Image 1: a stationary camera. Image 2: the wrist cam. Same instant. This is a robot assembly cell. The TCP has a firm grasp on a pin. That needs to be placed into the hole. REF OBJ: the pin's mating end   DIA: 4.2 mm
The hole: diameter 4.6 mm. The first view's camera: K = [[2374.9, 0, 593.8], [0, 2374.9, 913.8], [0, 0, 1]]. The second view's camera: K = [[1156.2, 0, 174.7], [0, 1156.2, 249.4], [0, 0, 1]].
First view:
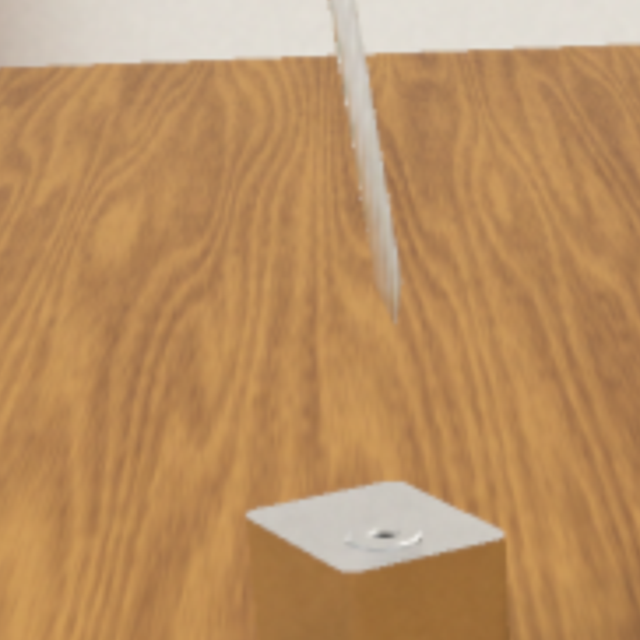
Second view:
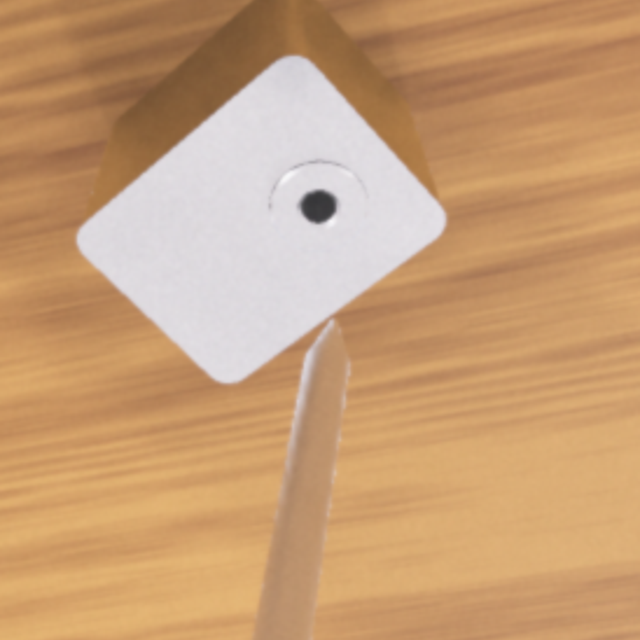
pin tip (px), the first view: [395, 324]
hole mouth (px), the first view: [384, 533]
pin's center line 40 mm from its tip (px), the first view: [352, 62]
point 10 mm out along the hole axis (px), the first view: [380, 475]
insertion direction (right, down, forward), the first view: [0.02, 0.88, 0.47]
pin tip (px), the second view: [334, 321]
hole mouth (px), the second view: [318, 209]
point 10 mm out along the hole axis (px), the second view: [322, 244]
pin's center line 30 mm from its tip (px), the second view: [294, 559]
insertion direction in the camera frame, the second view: [0.07, -0.45, 0.89]
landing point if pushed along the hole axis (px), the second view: [319, 179]
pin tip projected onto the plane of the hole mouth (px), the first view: [408, 533]

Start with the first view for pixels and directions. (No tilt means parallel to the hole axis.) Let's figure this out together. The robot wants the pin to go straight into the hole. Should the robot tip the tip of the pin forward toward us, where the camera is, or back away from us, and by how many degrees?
Back away from us, 10 degrees.

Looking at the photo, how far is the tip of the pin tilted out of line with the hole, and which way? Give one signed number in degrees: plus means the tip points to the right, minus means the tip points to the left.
6°

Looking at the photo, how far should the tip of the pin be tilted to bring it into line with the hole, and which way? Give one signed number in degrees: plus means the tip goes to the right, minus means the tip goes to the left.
-6°

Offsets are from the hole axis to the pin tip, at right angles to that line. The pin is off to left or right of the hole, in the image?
Right

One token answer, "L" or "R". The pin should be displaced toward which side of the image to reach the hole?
L

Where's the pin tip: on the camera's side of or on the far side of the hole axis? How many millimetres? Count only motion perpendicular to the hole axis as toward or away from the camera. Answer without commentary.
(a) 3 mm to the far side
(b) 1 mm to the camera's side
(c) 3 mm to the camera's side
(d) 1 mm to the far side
b

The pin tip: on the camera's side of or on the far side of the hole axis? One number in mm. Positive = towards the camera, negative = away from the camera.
1

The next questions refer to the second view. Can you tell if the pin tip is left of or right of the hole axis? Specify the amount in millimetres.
0 mm

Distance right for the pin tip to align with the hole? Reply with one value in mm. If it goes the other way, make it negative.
0
